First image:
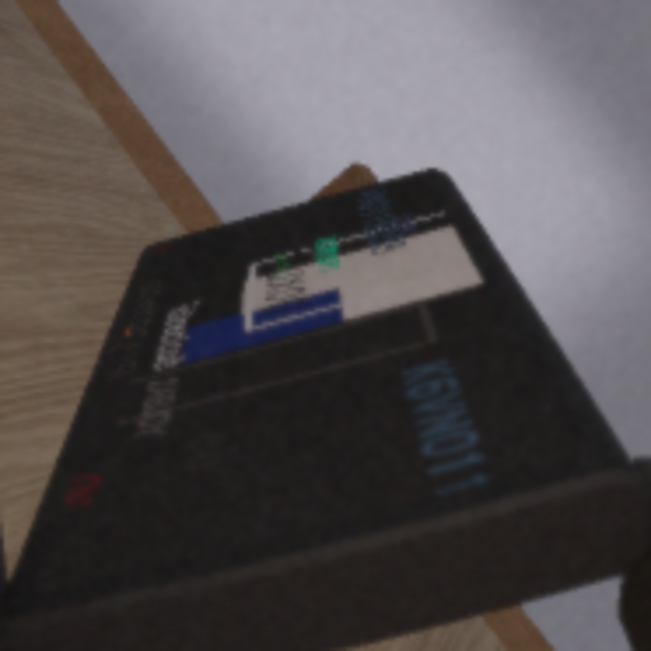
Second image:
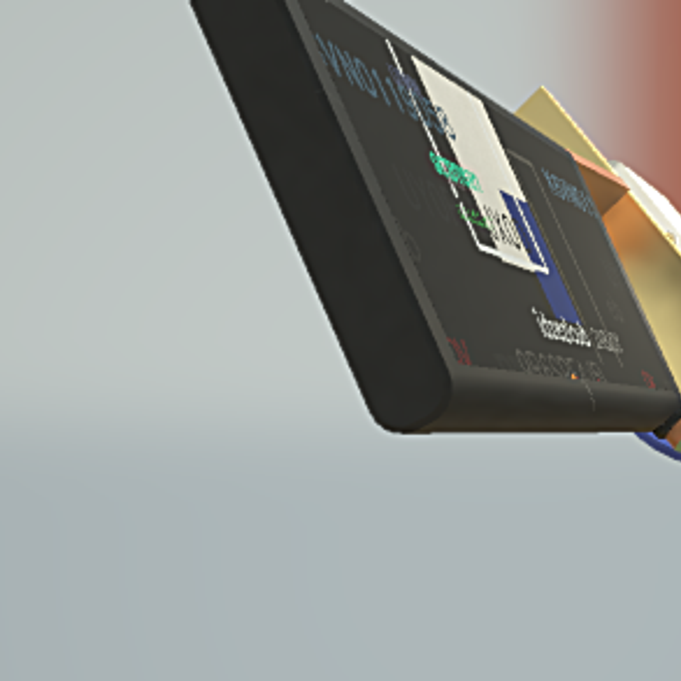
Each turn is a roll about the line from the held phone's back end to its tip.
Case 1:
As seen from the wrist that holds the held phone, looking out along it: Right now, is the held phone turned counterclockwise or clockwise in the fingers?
counterclockwise
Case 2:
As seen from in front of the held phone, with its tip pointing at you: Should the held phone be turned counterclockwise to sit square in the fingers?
yes
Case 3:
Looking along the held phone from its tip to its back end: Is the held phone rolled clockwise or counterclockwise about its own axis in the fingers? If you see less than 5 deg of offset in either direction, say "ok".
clockwise
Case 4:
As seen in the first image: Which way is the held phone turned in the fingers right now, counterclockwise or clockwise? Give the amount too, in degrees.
counterclockwise, 14.9 deg
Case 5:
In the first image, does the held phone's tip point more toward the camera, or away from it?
away
